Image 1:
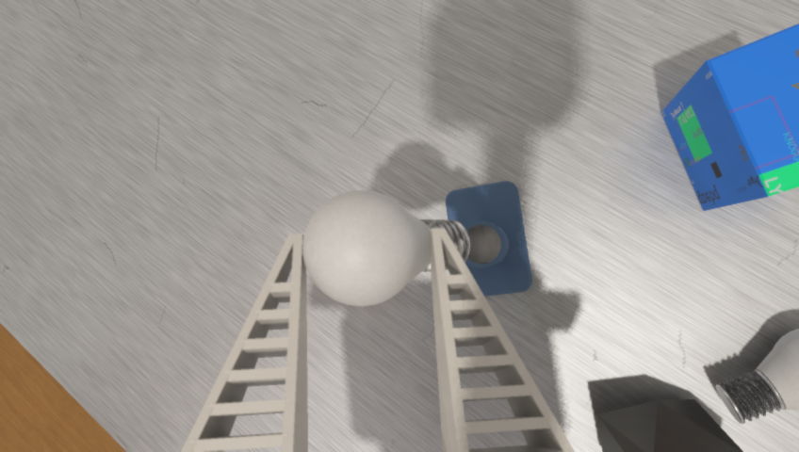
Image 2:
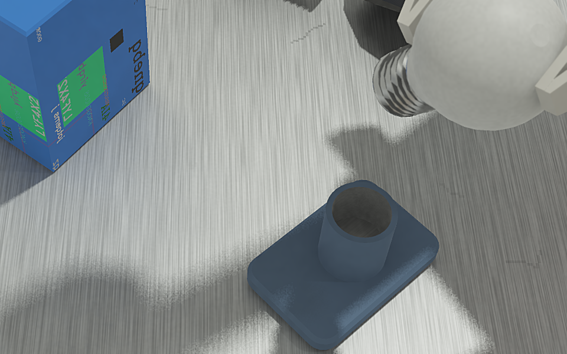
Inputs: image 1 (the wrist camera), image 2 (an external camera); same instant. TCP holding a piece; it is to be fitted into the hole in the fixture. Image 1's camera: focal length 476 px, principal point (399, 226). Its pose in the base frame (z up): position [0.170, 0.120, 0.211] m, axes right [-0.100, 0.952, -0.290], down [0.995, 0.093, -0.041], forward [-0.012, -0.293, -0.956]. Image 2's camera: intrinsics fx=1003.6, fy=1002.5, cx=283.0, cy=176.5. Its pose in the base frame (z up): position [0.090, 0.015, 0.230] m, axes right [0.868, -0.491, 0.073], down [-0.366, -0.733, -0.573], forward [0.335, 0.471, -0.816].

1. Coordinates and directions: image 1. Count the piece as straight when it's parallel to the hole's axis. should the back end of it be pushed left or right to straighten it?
right
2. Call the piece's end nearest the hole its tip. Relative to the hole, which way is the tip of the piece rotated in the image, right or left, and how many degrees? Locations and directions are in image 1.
Right, 34 degrees
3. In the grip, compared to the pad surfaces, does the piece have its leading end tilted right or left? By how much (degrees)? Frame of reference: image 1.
55° right
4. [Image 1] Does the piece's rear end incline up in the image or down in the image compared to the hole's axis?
down
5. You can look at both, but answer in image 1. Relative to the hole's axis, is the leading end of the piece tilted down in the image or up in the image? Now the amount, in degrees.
2° up
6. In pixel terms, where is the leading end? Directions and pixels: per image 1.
(452, 244)
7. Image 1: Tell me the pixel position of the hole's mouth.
(480, 244)
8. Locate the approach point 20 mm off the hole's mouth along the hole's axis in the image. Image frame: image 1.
(471, 244)
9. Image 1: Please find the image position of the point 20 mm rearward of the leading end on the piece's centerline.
(385, 246)
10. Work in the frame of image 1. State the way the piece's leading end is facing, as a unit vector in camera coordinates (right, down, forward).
[0.78, 0.00, 0.63]
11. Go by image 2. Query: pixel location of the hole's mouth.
(361, 211)
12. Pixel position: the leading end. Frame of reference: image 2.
(400, 84)
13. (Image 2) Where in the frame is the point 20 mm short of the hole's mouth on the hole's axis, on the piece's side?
(376, 155)
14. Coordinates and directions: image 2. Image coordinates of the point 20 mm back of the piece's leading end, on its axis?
(466, 61)
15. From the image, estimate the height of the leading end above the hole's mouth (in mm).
42.0
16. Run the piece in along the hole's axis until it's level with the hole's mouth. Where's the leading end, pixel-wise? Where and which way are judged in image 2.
(366, 215)
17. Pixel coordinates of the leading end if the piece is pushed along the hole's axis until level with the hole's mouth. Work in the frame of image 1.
(476, 244)
